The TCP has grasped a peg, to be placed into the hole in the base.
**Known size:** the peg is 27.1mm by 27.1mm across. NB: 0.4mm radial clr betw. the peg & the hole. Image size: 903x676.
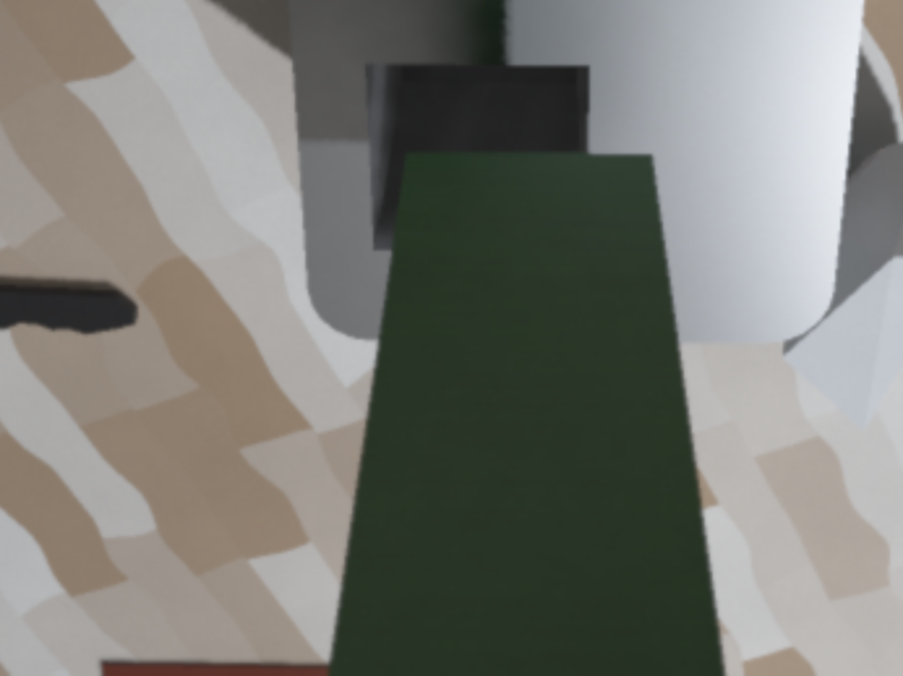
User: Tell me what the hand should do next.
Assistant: Shift the peg 6 mm left and 1 mm away from the camera. Then slide it straight in.

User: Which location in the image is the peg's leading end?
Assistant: (529, 255)

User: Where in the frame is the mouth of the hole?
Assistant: (478, 160)

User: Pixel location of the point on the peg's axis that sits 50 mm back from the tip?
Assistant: (527, 632)

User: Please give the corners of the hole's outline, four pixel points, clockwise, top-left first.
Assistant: (365, 64), (590, 65), (585, 252), (373, 251)

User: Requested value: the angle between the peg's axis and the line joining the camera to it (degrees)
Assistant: 36°

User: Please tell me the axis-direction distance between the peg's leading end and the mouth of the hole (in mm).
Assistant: 20 mm

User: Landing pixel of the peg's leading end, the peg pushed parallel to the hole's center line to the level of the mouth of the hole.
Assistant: (529, 156)

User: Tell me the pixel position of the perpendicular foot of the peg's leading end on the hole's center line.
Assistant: (472, 259)
